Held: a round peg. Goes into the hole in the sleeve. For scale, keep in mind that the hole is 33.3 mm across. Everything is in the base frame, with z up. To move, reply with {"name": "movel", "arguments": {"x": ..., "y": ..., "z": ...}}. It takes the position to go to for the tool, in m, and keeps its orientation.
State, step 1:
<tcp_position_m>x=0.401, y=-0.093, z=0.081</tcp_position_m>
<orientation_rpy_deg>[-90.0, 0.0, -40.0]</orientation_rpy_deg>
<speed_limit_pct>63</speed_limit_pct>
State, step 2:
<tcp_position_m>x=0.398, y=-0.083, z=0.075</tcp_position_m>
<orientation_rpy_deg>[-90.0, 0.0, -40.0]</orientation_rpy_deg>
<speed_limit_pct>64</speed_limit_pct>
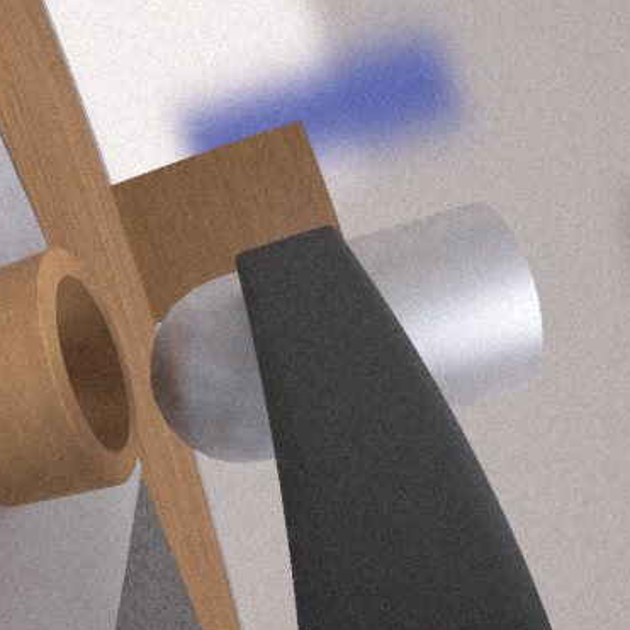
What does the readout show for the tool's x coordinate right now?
0.398
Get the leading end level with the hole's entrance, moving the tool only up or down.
{"name": "movel", "arguments": {"x": 0.398, "y": -0.083, "z": 0.066}}
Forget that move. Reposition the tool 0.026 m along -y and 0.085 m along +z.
{"name": "movel", "arguments": {"x": 0.398, "y": -0.109, "z": 0.160}}
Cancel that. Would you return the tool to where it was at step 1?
{"name": "movel", "arguments": {"x": 0.401, "y": -0.093, "z": 0.081}}
